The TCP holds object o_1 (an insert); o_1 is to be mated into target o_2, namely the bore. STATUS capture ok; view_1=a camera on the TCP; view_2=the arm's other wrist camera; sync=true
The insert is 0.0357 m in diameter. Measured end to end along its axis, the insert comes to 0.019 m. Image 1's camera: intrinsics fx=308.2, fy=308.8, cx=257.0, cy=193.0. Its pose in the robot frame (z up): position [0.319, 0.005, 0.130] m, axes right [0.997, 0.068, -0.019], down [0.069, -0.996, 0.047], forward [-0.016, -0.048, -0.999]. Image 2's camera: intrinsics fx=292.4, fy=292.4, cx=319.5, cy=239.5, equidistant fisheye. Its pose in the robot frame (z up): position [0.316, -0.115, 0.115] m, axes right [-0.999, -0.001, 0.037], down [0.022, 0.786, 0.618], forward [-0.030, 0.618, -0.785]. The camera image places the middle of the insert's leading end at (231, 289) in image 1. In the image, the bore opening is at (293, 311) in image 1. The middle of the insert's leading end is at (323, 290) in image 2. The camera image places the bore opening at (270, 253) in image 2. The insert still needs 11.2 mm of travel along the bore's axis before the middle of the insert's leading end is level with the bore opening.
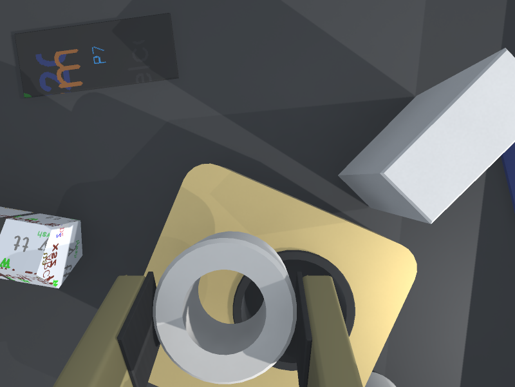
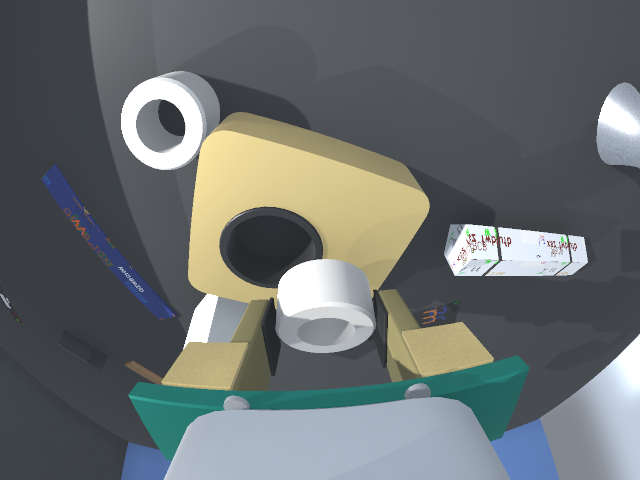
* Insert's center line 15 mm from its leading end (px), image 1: (226, 306)
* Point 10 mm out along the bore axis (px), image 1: (297, 325)
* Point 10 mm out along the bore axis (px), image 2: (268, 270)
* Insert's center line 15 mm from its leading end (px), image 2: (325, 323)
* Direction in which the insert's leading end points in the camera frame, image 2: [-0.04, -0.68, 0.73]
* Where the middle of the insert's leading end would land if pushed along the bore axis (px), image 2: (322, 270)
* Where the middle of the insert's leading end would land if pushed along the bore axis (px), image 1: (235, 278)

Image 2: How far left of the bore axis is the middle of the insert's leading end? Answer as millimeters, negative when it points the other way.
-21.5

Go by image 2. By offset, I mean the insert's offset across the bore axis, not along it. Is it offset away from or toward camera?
Away

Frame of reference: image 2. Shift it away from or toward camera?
Toward

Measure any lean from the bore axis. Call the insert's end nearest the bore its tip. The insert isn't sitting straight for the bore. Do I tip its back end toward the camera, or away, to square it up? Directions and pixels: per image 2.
Toward

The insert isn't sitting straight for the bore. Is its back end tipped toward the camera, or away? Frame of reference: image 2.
Away

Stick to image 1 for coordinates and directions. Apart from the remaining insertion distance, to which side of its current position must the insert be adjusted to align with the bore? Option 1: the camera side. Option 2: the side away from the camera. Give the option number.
2
